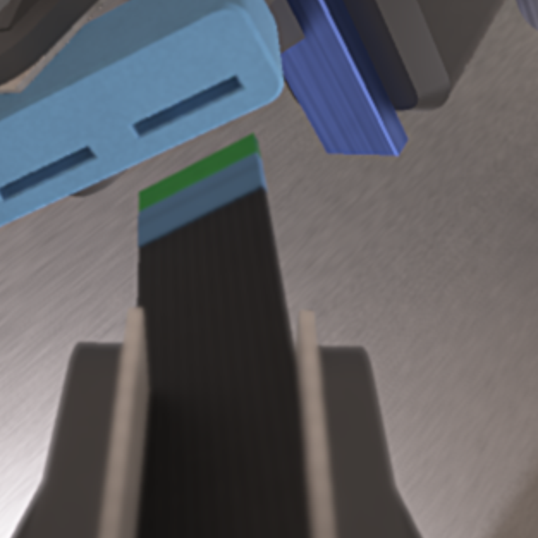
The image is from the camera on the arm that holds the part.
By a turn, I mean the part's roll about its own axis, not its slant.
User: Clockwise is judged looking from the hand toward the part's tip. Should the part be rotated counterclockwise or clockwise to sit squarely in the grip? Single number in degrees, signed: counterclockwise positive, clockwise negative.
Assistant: -30
